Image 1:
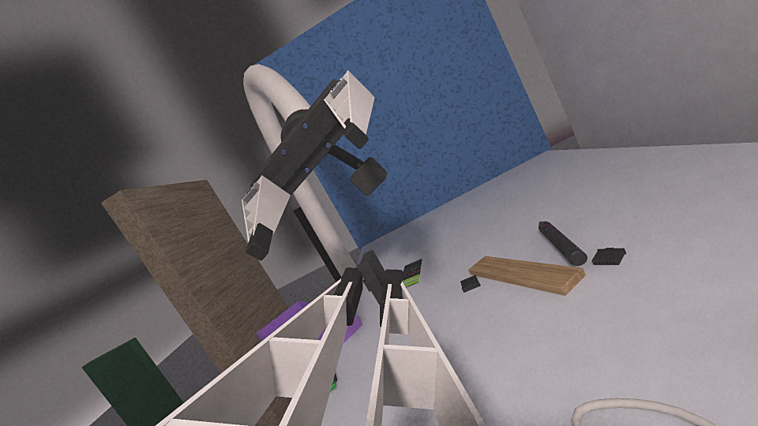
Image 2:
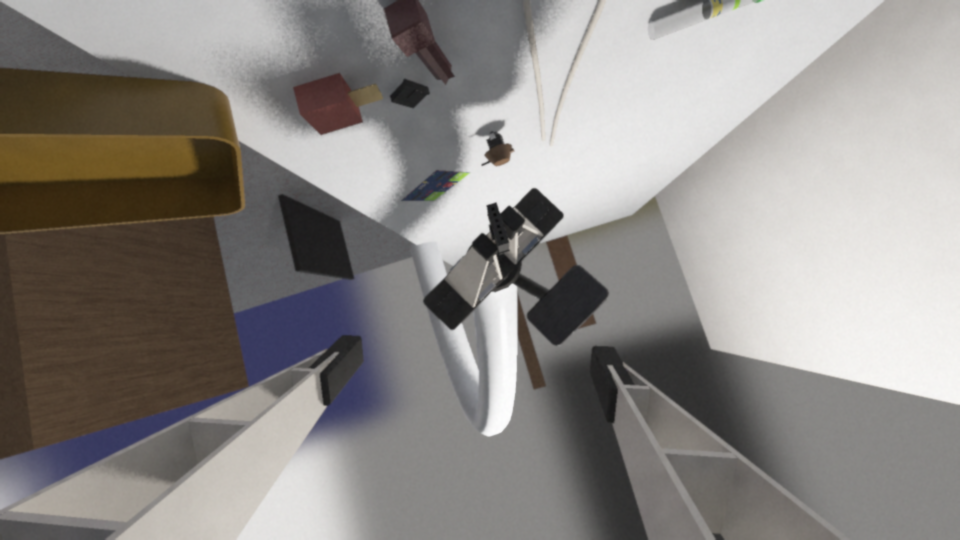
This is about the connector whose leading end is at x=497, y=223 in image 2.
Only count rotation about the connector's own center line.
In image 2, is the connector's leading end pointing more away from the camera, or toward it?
toward
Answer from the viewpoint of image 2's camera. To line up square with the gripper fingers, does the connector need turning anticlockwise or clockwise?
anticlockwise
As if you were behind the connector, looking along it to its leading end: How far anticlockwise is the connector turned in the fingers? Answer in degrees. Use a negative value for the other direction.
29
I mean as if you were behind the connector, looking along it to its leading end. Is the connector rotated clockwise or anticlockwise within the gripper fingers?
anticlockwise
